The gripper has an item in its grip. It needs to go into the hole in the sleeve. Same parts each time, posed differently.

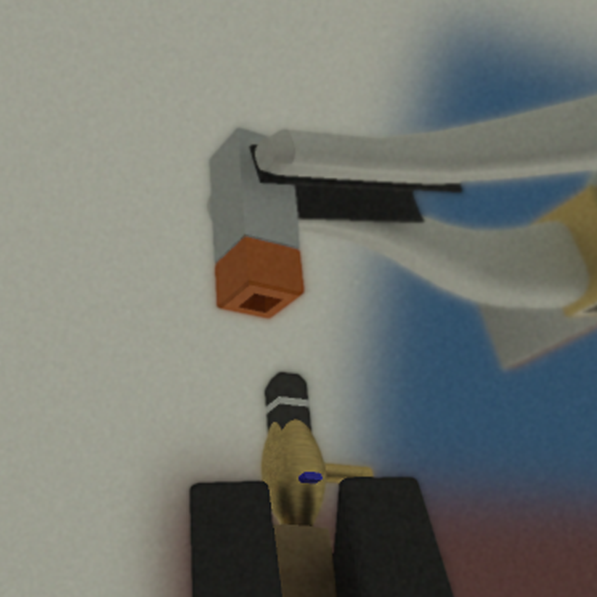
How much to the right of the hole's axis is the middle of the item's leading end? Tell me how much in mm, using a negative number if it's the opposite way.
2

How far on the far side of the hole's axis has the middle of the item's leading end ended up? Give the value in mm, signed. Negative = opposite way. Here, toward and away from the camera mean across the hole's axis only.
-1

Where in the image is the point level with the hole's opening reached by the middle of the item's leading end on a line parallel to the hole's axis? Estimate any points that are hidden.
(277, 299)

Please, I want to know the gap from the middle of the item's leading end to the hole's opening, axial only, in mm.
10 mm

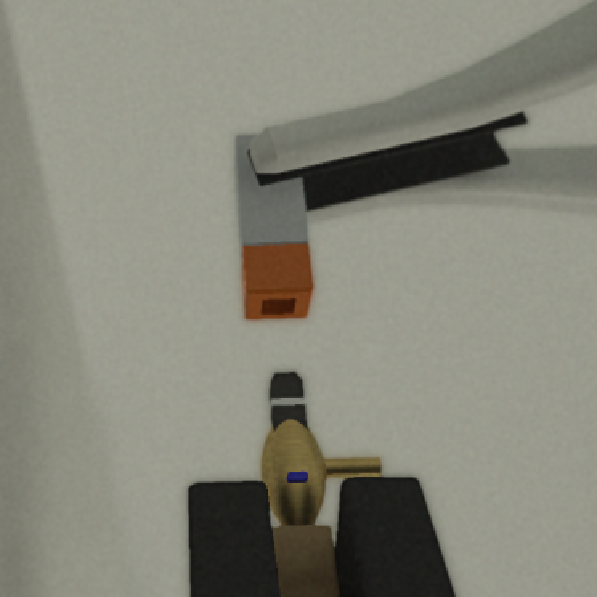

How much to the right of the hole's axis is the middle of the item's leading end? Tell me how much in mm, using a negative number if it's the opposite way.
0

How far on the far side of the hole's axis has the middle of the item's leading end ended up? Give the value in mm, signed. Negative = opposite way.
0

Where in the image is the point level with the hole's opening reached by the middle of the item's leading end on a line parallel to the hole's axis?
(278, 306)

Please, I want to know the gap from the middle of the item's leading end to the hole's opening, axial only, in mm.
9 mm

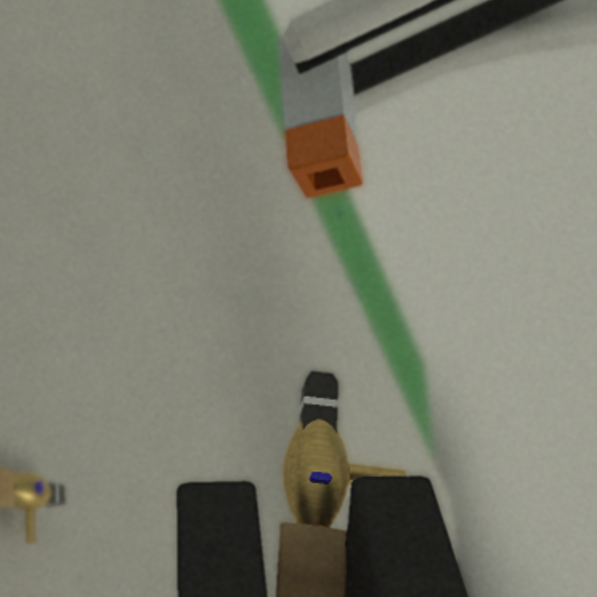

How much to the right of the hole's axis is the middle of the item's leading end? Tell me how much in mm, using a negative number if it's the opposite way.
-3

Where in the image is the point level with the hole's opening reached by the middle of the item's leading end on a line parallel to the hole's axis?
(305, 180)

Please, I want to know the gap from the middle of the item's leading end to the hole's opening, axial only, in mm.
28 mm
